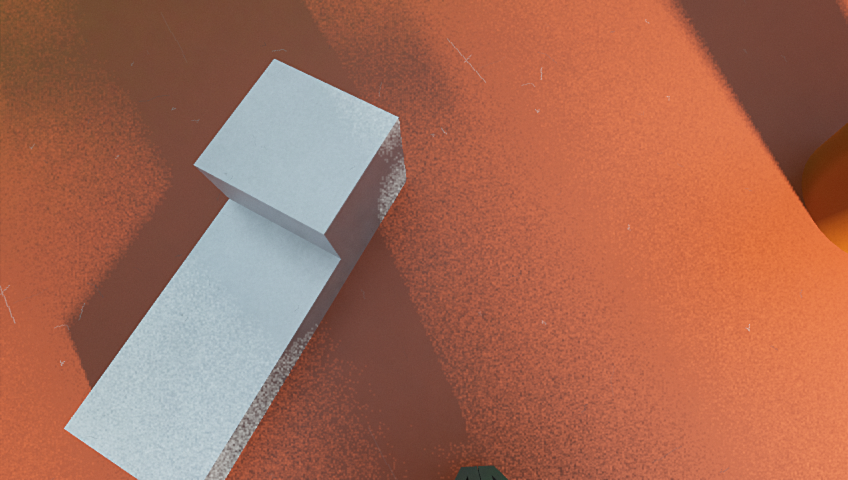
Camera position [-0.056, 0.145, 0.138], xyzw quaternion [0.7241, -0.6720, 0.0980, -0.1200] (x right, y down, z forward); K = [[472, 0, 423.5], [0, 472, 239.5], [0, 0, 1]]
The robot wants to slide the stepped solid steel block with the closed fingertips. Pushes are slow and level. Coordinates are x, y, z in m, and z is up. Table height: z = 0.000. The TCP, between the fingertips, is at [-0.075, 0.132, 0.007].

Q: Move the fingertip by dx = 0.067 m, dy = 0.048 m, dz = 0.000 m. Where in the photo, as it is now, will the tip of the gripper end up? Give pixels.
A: [327, 213]

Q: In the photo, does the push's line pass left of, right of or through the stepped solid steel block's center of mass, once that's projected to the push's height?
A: Right of it

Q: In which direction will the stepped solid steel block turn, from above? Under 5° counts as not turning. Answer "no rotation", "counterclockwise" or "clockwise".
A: counterclockwise

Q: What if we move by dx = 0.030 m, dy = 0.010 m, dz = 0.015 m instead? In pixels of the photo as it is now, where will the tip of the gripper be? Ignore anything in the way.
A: [445, 344]

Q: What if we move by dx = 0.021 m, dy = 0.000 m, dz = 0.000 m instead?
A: [480, 388]
